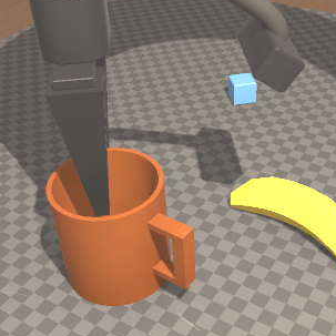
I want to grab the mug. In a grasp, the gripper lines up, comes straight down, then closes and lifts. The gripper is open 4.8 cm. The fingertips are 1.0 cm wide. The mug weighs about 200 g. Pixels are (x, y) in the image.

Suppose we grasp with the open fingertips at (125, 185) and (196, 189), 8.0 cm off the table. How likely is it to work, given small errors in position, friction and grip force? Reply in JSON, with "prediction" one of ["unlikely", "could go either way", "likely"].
{"prediction": "could go either way"}
